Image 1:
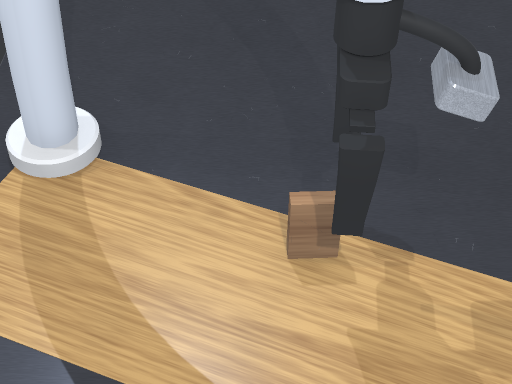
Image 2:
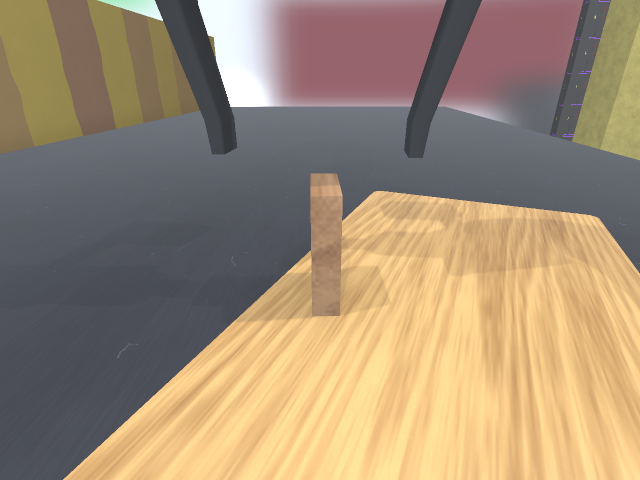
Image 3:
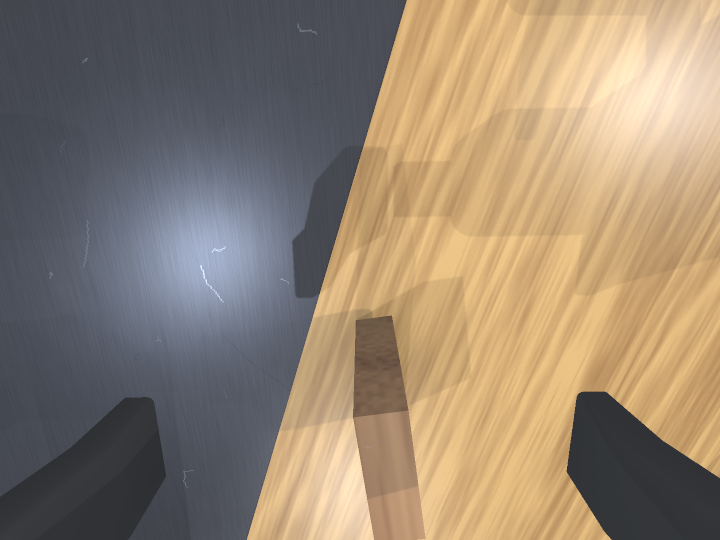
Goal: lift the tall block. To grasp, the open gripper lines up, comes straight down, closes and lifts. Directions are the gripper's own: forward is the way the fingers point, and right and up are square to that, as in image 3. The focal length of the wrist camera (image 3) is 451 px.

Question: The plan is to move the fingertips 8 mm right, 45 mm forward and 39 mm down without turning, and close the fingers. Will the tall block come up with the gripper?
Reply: Yes
